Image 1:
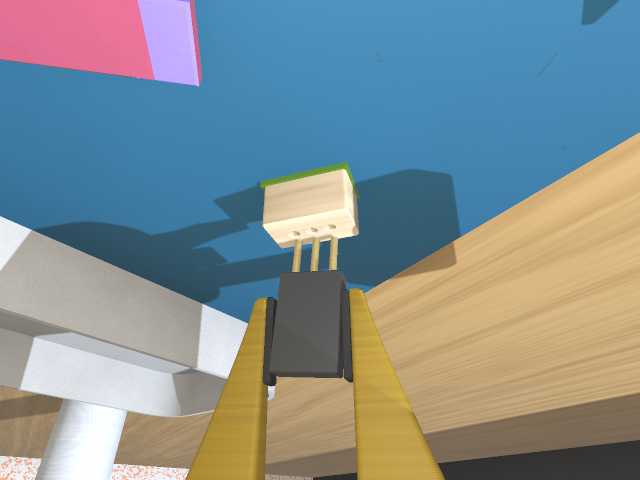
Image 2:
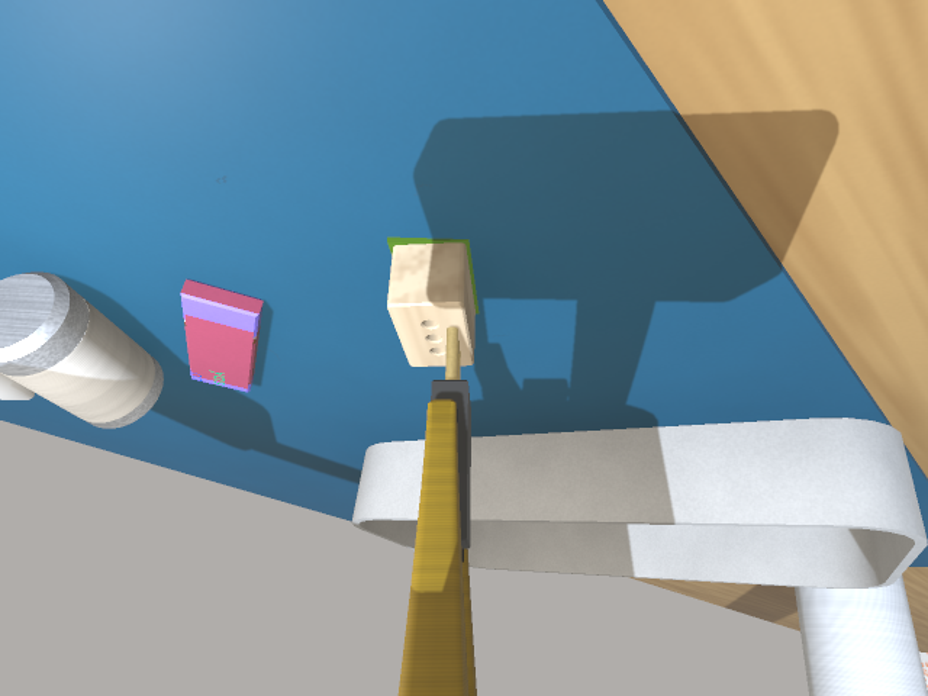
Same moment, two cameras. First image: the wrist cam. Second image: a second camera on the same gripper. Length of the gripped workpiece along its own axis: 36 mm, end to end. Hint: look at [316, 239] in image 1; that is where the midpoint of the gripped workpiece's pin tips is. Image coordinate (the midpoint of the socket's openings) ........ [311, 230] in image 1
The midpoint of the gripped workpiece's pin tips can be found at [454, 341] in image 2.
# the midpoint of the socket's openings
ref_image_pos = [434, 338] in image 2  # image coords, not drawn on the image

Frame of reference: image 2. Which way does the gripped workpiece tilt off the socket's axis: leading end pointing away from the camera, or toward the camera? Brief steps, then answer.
If it were straight, the gripped workpiece would be seen about 61° from end-on
It's seen about 65° from end-on
Its tail end leans 65 - 61 = 4° away from the camera, so its leading end points toward the camera
So: toward
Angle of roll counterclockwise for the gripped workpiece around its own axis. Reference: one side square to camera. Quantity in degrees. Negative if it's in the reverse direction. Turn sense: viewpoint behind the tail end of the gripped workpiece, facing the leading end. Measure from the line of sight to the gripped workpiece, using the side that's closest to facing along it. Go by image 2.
4
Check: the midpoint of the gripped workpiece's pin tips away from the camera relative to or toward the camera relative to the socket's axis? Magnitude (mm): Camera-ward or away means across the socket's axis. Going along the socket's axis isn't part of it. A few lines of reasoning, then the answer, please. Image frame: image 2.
Image 2: leading end at [454, 341], socket at [434, 338]
Image 1: leading end at [316, 239], socket at [311, 230]
Let g be the gap along the axis, d the offset away from image 2's camera, and s the offset to the right in image 2
s ≈ 3.8 mm
In image 2 it looks 0.2 mm out along the axis: 0.87 g + 0.49 d - 0.01 s = 0.2
In image 1 it looks 1.3 mm across the axis (right is positive): -0.98 d + 0.18 s = 1.3
Solving: g = 0.6 mm, d = -0.6 mm
So: toward, 0.6 mm
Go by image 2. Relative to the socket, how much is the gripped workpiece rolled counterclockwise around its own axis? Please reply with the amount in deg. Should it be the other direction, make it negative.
-3
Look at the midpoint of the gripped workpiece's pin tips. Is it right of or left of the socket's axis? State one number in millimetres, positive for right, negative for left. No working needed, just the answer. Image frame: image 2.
3.8
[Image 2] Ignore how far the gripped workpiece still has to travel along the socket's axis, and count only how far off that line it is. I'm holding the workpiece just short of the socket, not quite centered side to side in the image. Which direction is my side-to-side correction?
Leftward.
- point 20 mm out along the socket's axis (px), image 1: [311, 300]
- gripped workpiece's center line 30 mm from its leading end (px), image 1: [308, 349]
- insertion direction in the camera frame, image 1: [-0.01, -0.87, 0.49]
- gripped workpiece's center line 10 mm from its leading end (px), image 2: [452, 391]
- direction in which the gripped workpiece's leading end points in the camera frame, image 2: [0.01, -0.92, 0.39]
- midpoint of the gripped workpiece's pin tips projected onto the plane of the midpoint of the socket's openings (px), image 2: [454, 338]
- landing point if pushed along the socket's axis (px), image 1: [316, 237]
